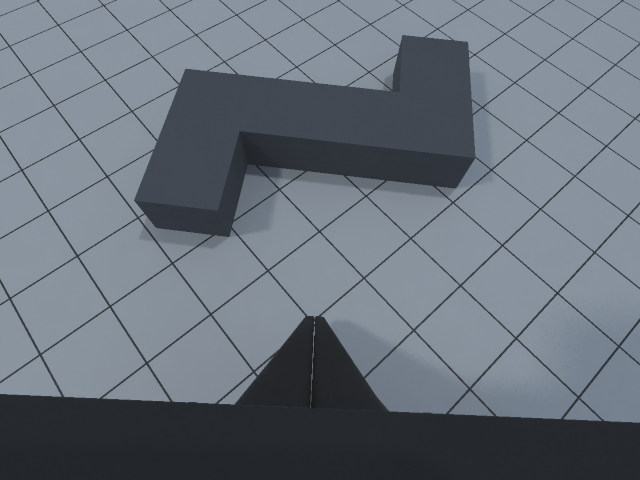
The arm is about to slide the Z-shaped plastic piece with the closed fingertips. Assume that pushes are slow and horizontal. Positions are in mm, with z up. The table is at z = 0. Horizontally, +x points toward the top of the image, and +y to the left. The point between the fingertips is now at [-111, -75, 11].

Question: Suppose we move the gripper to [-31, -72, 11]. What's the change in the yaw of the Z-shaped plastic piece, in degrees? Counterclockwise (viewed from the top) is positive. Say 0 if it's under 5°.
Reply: -8
